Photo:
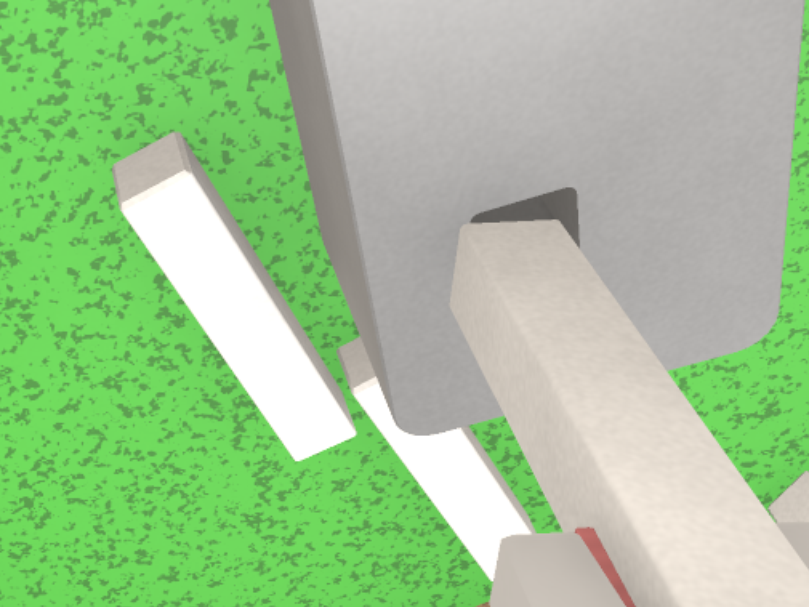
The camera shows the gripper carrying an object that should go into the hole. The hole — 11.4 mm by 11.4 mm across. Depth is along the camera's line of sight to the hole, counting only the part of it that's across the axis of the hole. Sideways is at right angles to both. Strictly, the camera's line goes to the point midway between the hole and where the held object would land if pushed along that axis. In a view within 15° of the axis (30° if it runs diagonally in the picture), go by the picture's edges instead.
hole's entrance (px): (525, 241)
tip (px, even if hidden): (502, 262)
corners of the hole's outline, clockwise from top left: (468, 216), (576, 184), (580, 265), (478, 294)
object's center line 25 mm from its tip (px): (585, 401)
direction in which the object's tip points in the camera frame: [-0.02, -0.55, 0.83]
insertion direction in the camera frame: [-0.09, -0.66, 0.75]
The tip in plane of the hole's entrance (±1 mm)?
no
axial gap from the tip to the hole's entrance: 4.5 mm
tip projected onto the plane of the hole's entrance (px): (487, 236)
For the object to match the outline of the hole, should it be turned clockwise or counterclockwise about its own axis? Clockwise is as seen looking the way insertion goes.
counterclockwise
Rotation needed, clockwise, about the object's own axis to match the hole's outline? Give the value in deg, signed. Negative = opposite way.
-15
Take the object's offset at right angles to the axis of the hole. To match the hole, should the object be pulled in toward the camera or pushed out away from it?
Pushed out
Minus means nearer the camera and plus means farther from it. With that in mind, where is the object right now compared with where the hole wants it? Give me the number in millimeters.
-3.2 mm
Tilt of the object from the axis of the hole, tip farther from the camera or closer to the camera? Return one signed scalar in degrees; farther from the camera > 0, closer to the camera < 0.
9
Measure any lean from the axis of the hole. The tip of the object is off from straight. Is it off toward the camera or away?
away
